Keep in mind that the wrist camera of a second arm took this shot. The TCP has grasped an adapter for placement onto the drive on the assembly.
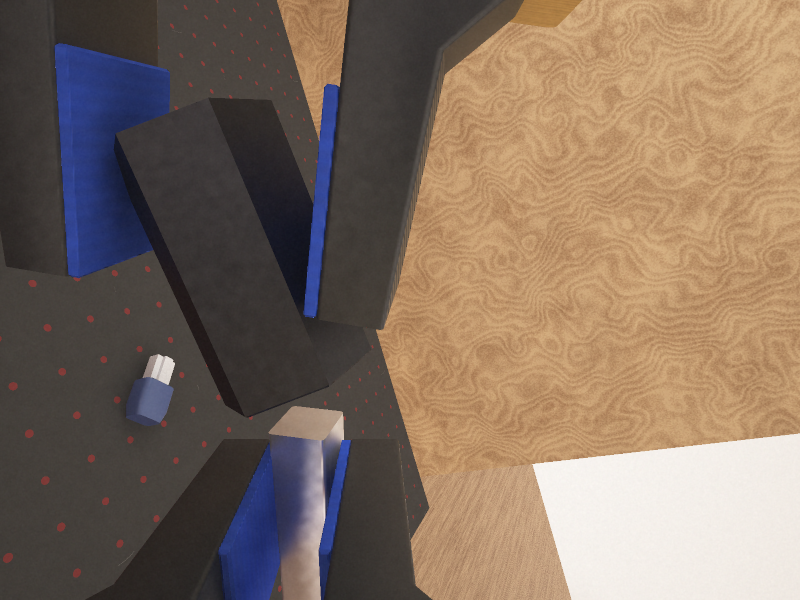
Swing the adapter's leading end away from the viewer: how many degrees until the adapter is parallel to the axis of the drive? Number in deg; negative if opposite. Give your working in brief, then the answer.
If it were straight, the adapter would be seen about 66° from end-on
It's seen about 77° from end-on
Its rear end leans 77 - 66 = 11° away from the viewer, so its leading end points toward the viewer
Answer: 11
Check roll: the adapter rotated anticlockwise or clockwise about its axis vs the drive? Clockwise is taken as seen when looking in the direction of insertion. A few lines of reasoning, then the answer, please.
Across its leading end, its midline runs from (230, 405) to (367, 352)
Matched to the drive, that would run from (239, 396) to (364, 360)
So it's rolled about 18° anticlockwise
Answer: anticlockwise
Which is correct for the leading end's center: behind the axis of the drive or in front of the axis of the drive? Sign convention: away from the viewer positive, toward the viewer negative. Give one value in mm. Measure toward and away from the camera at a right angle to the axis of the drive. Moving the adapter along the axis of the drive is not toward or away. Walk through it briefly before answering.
Leading end at (299, 379), drive at (307, 422)
Gap along the axis ≈ 10.6 mm
Pushed straight on, it lands at (303, 442)
Its miss has a component of 20.2 px toward the viewer
Scale that way ≈ 3.25 px/mm
Offset = 20.2 / 3.25 = 6.2 mm
Answer: -6.2
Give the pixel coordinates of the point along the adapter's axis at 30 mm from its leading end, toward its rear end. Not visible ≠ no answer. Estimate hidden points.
(214, 183)
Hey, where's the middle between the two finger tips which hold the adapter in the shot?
(226, 275)
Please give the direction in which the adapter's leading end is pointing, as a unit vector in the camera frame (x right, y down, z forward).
[0.35, 0.92, 0.16]
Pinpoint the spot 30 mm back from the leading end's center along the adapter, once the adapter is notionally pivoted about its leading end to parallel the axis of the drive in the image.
(285, 167)
